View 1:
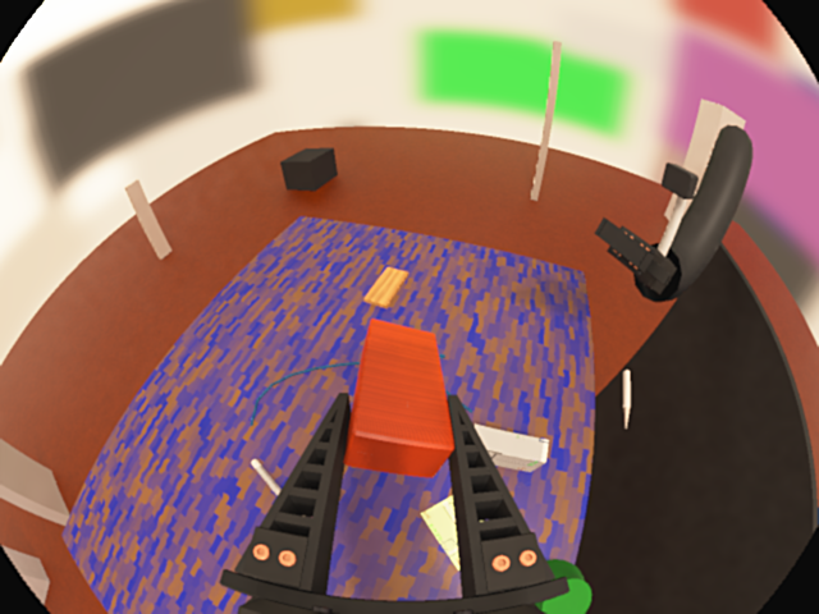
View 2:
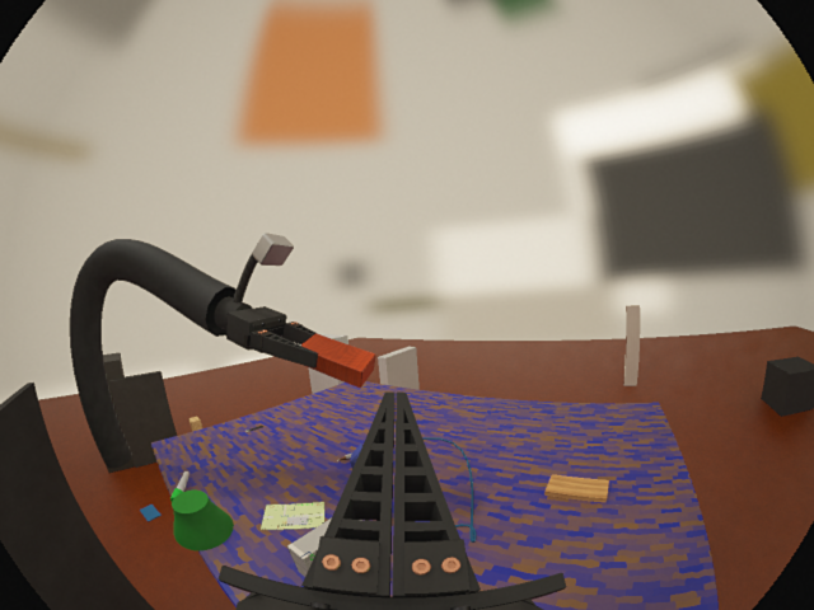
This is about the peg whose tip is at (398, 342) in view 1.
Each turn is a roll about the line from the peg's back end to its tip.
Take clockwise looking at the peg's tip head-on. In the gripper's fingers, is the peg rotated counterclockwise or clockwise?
counterclockwise

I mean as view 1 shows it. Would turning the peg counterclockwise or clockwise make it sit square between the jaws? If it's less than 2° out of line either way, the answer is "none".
counterclockwise

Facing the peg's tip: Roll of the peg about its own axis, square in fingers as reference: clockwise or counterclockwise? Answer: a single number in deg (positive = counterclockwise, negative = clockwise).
15

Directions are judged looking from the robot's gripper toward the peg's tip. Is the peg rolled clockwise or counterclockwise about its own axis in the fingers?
clockwise

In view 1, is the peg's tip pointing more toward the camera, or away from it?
away
